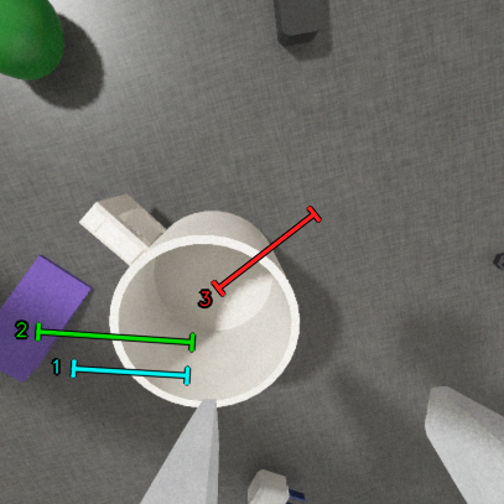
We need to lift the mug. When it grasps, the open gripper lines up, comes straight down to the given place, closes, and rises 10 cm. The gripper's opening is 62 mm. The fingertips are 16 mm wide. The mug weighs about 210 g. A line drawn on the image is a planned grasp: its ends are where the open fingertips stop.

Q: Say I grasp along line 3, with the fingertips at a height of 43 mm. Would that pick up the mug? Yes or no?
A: Yes
